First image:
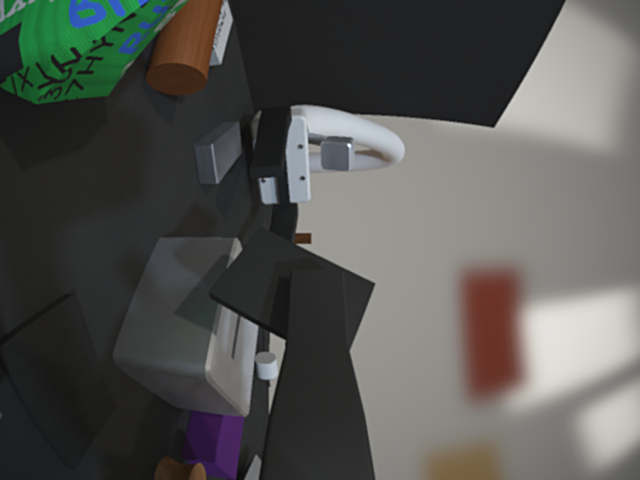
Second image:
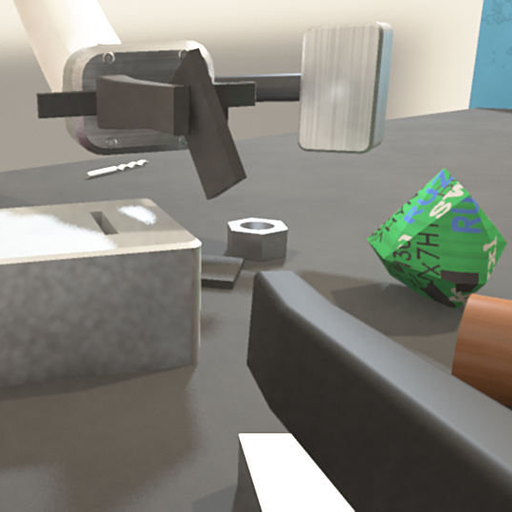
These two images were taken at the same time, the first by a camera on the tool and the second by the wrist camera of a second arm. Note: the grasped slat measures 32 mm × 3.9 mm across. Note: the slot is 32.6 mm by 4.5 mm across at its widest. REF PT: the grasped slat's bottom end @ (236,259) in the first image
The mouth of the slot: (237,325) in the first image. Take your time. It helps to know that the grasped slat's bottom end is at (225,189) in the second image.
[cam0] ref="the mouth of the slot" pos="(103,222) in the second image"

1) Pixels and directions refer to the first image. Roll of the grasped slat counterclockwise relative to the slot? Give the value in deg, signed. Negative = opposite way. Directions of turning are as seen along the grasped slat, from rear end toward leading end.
1
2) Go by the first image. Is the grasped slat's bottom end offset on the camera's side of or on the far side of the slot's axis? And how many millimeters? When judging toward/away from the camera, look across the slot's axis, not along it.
Camera's side, 35 mm
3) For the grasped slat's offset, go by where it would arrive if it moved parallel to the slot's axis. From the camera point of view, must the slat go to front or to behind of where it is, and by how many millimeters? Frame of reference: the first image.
To behind, 35 mm
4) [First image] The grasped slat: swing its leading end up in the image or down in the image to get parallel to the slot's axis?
Down
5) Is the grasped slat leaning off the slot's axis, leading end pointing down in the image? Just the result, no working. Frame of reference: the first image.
No
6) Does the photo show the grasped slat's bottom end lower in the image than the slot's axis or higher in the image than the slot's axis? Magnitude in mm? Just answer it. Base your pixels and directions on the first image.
Higher, 25 mm
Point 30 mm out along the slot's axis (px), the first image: (305,327)
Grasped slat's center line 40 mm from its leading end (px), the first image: (345,315)
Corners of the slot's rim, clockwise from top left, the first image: (242,292), (243,298), (233,360), (231,356)
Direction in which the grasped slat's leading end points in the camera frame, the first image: [-0.89, -0.44, 0.11]
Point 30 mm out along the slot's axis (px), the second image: (99,133)
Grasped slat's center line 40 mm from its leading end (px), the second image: (186,82)
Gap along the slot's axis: 8 mm
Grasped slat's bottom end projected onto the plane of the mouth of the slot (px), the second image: (225,213)
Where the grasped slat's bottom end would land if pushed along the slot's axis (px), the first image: (213,259)
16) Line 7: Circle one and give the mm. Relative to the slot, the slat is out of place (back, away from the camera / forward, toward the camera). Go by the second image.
Back, away from the camera, 10 mm
